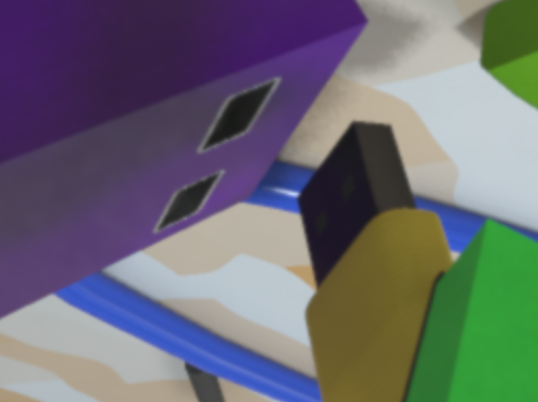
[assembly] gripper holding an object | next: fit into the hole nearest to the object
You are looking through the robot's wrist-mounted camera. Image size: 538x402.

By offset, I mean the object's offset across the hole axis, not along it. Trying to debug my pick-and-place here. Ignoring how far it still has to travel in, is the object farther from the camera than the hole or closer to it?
Farther

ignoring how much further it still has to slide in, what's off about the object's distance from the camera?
it's too far

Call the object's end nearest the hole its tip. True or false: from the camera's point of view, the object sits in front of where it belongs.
False

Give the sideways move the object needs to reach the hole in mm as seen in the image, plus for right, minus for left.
-6 mm

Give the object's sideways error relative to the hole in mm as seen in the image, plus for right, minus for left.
+6 mm

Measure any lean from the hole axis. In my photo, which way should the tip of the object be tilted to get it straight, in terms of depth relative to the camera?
Toward the camera

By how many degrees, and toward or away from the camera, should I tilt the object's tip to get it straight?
24 degrees, toward the camera.

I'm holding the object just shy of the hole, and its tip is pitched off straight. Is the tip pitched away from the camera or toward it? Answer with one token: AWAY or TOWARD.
AWAY

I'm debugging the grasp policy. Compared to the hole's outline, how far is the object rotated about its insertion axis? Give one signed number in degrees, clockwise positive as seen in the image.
16°

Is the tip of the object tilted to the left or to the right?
The tip is tilted to the right.

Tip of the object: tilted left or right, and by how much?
Right by 12°

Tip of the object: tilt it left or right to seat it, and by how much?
Left by 12°
